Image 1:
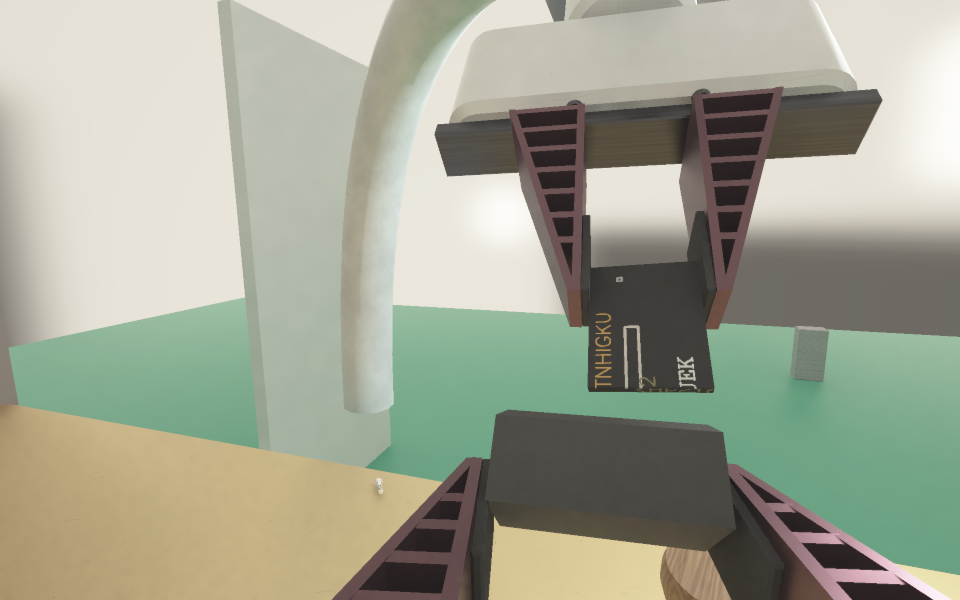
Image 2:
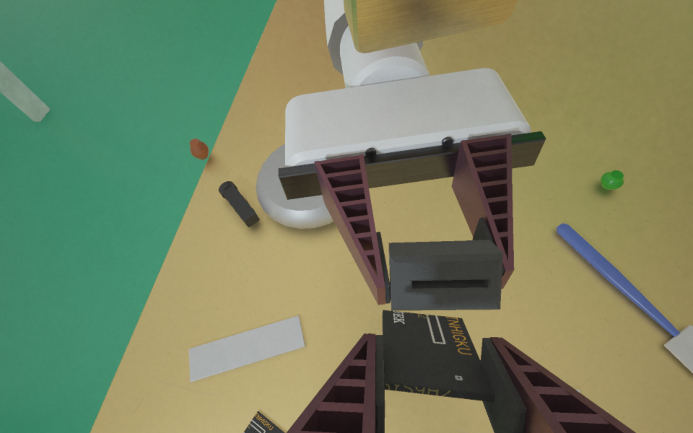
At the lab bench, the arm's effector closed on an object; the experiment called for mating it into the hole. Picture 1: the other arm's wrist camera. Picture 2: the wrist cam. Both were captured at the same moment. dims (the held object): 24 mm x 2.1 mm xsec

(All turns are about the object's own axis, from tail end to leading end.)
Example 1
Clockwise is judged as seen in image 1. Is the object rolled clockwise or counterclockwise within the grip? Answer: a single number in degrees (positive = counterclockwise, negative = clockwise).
5
